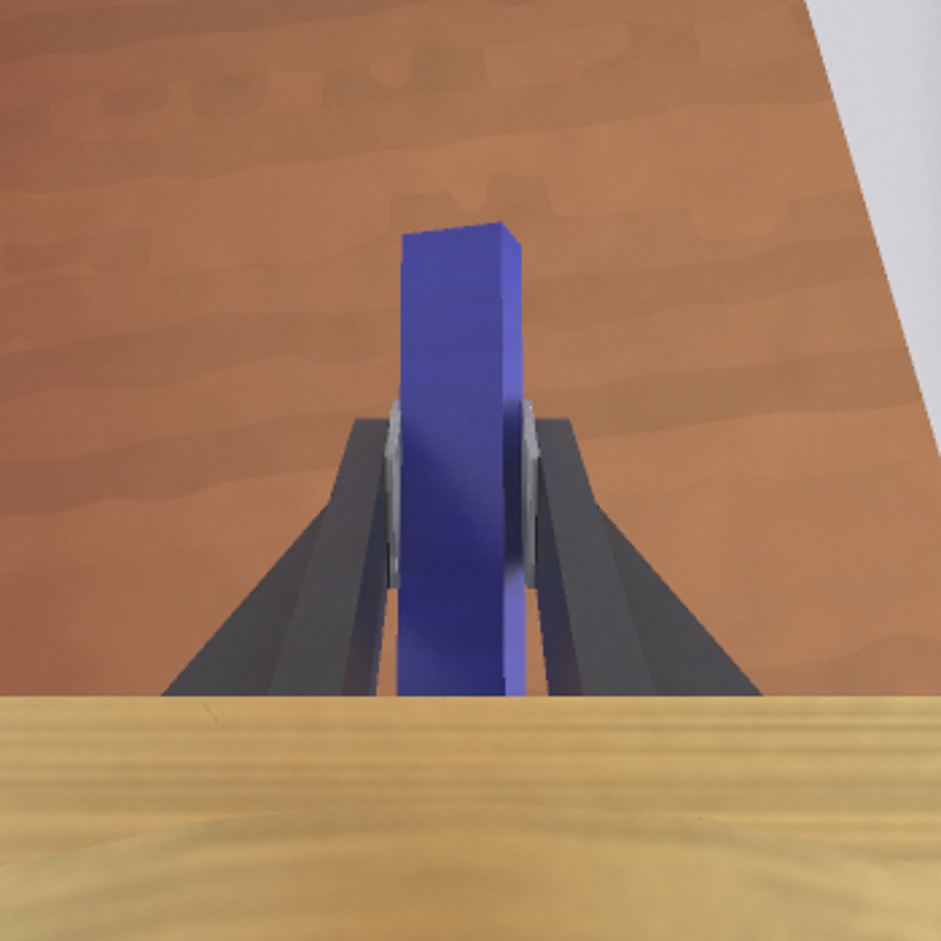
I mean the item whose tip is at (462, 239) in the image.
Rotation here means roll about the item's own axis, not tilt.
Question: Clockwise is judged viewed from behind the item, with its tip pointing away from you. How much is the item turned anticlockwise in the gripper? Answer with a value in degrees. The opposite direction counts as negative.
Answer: 19
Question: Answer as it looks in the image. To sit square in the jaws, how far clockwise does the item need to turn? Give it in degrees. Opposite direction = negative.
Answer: 19
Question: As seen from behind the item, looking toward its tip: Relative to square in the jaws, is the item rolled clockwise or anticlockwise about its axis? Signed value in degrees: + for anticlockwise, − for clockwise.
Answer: 19
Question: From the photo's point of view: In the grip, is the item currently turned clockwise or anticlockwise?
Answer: anticlockwise
